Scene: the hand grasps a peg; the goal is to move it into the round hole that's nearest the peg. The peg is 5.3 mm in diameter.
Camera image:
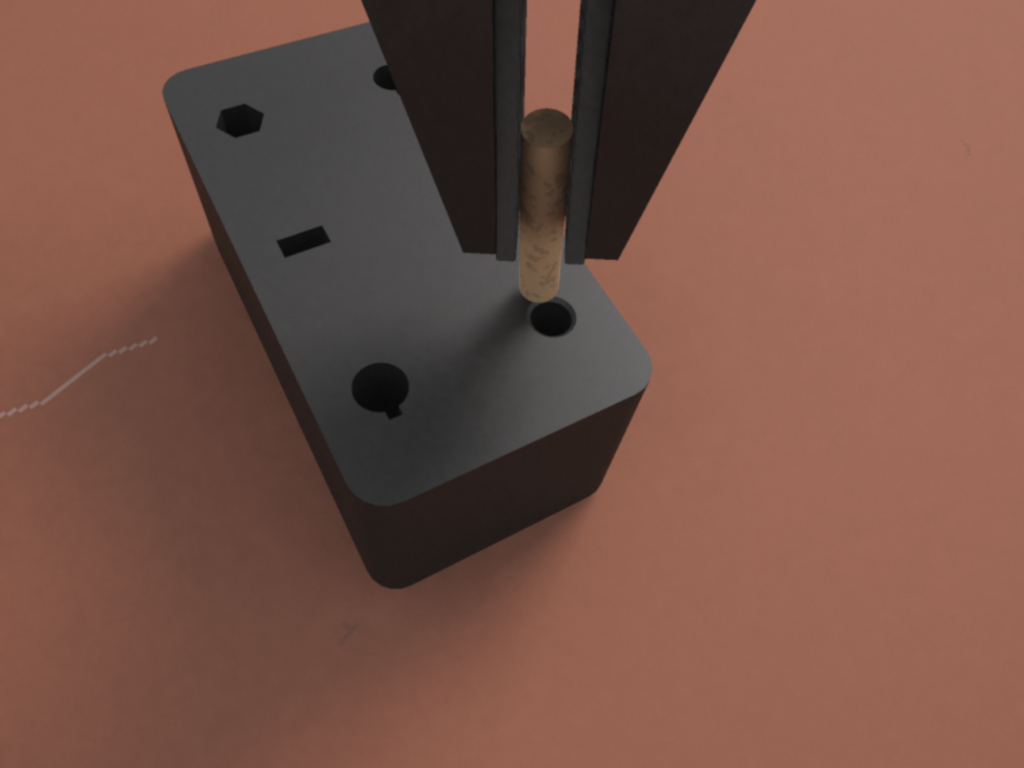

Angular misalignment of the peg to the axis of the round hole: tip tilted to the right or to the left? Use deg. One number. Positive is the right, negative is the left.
4
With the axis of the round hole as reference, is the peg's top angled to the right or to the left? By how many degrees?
4 degrees left
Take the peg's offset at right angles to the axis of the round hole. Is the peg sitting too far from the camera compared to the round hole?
Yes
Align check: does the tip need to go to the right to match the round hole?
Yes
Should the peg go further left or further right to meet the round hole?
right
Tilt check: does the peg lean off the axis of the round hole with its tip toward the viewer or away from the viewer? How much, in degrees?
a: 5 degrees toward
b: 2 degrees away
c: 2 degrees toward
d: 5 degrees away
d
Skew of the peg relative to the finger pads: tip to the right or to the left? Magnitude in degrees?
0 degrees
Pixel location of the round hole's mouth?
(551, 316)
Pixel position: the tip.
(538, 285)
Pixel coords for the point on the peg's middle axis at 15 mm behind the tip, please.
(542, 215)
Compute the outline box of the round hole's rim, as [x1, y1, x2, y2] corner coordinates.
[530, 299, 572, 334]
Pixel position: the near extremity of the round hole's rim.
(548, 333)
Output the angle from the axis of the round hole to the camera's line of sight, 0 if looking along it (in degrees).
35
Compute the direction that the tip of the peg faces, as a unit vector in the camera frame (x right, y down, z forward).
[0.00, 0.43, 0.90]
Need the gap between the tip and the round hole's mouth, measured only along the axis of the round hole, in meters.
0.0019
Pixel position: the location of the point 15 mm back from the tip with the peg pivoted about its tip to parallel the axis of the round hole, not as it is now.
(553, 208)
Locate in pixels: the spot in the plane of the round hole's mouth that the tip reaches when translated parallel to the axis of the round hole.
(537, 294)
